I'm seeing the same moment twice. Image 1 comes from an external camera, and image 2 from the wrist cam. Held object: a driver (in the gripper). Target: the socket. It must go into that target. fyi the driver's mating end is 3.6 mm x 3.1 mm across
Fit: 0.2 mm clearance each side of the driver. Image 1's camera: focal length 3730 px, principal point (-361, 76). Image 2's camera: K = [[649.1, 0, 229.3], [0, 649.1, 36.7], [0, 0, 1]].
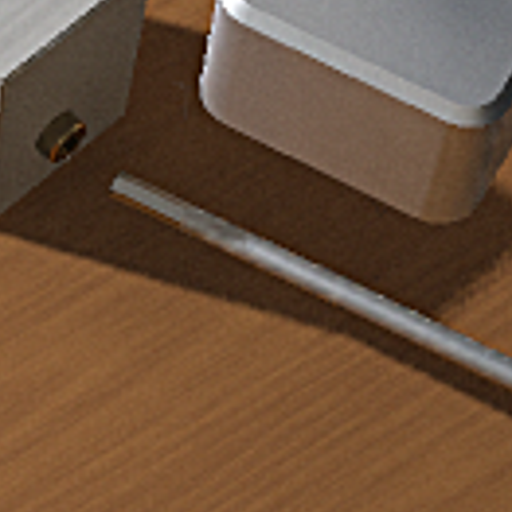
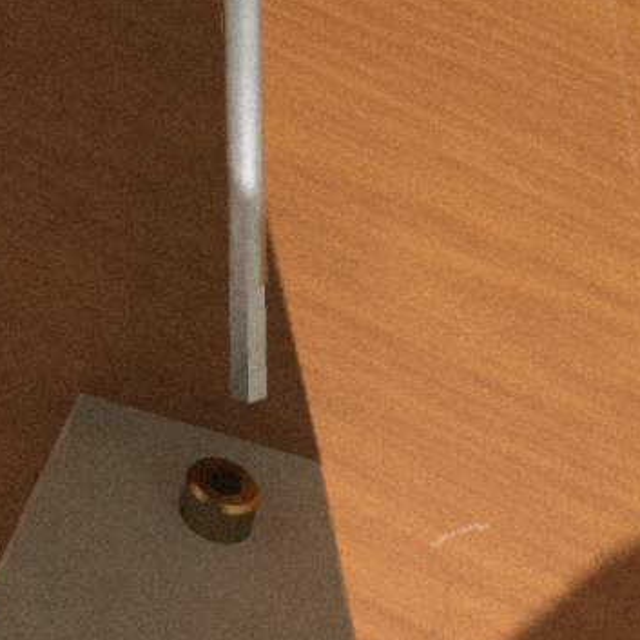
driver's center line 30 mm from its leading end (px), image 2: (243, 54)

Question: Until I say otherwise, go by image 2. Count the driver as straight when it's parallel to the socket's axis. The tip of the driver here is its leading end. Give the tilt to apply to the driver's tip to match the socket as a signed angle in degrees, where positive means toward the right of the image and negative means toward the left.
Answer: -16°

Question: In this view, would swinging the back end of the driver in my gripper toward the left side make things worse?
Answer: Yes
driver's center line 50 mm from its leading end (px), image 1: (473, 355)
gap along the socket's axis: 7.9 mm
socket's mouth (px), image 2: (224, 480)
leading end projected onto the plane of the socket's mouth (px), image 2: (224, 481)
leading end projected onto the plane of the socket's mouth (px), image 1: (70, 144)
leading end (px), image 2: (248, 394)
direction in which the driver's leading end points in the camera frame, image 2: [0.02, 1.00, 0.00]
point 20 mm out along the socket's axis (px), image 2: (285, 261)

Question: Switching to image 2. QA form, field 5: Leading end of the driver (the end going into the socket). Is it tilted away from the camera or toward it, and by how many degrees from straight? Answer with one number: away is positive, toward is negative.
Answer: 4°

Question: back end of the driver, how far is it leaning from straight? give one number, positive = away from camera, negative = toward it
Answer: -4°
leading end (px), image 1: (114, 182)
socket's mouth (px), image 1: (70, 144)

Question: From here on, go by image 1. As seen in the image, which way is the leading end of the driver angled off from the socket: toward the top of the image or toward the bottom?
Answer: bottom

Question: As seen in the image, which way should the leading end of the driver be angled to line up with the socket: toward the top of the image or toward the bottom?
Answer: top
